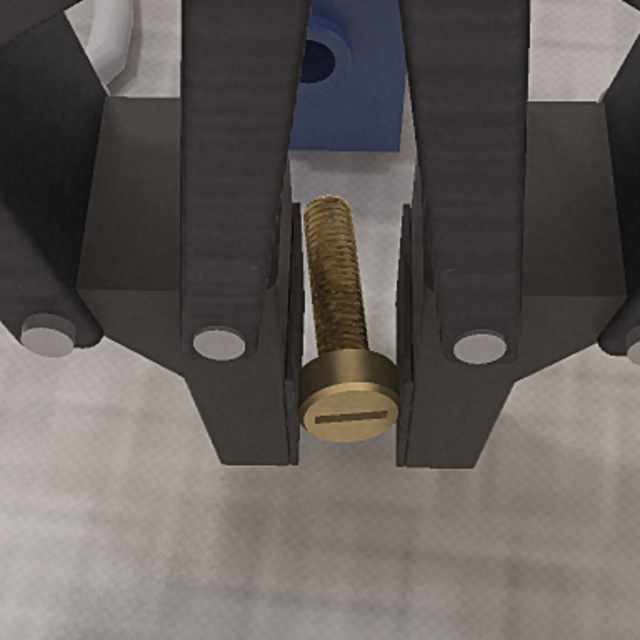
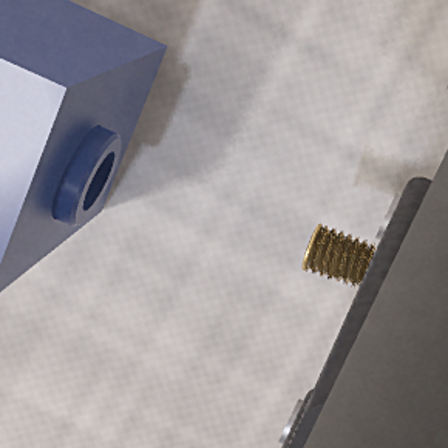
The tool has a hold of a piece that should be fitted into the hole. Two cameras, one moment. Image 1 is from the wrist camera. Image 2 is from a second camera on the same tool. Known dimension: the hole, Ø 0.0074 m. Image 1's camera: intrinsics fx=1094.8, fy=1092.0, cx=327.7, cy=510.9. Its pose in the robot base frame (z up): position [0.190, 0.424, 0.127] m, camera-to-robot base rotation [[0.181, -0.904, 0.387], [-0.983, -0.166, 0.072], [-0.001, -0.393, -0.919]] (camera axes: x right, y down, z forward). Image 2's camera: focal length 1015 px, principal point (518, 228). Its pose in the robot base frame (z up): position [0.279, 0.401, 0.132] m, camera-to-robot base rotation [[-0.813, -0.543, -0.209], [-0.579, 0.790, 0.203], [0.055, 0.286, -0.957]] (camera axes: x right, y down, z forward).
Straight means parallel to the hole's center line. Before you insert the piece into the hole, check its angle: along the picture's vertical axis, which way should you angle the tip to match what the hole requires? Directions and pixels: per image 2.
Up
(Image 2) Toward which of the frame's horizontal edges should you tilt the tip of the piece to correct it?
Toward the top edge
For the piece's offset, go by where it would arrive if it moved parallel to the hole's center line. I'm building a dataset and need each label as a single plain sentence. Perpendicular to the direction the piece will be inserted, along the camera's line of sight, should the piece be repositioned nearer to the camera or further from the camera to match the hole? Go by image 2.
It should be repositioned further from the camera.
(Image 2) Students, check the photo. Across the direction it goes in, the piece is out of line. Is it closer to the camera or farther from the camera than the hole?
Closer
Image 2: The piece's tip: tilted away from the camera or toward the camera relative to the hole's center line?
Away
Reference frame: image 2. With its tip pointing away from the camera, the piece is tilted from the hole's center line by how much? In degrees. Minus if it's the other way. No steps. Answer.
+7
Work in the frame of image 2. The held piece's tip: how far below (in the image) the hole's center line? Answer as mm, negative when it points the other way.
-2.8
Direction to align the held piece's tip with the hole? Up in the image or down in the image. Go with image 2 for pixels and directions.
Down
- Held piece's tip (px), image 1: (327, 212)
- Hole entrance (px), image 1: (307, 62)
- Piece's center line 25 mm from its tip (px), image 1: (347, 382)
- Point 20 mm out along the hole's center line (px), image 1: (302, 185)
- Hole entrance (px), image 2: (99, 181)
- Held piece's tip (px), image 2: (310, 246)
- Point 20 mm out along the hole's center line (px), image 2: (266, 253)
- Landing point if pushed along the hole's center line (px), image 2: (107, 157)
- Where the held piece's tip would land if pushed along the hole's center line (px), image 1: (331, 60)
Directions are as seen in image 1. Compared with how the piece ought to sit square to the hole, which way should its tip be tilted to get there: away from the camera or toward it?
Toward it
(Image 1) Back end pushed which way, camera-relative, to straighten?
Away from the camera.
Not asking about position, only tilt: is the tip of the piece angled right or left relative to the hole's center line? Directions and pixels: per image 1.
Left
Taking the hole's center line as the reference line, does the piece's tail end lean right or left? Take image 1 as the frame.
Right
